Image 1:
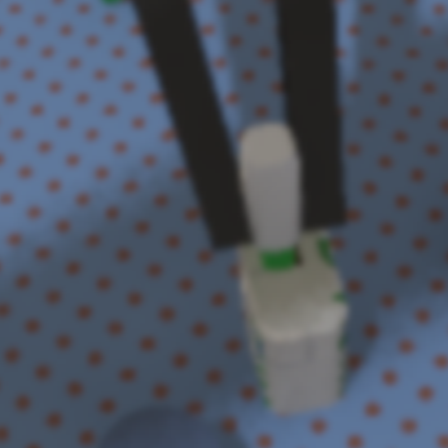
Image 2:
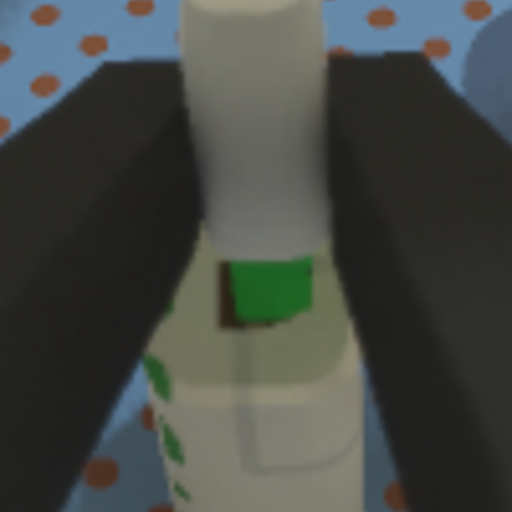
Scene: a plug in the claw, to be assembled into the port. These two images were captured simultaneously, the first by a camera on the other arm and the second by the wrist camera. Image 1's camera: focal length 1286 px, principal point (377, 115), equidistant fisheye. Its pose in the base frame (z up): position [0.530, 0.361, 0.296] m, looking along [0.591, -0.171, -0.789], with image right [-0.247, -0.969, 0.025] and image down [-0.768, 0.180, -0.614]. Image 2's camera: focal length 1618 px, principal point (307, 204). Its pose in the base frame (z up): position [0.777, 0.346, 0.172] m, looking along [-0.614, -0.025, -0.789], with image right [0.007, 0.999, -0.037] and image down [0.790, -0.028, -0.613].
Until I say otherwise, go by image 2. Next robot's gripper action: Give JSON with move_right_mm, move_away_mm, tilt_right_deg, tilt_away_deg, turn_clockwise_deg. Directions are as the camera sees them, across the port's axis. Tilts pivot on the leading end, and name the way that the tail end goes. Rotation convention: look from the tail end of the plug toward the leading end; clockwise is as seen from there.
{"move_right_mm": -2.0, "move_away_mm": -0.5, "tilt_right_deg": 0, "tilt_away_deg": 0, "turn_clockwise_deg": 0}
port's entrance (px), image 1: (284, 253)
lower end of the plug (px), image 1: (276, 257)
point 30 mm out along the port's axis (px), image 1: (279, 178)
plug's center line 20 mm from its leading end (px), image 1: (272, 209)
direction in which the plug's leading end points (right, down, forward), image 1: [-0.03, 0.61, 0.79]
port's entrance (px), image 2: (255, 294)
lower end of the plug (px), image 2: (275, 287)
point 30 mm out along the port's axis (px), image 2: (233, 90)
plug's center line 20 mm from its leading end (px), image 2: (263, 158)
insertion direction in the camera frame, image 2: [0.04, 0.61, 0.79]
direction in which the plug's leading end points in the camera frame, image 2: [0.04, 0.61, 0.79]
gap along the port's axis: 0.2 mm
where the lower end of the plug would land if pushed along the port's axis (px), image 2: (275, 288)
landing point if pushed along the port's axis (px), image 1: (276, 257)
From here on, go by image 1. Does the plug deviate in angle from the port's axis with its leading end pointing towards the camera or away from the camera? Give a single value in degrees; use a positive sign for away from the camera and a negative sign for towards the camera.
0.0
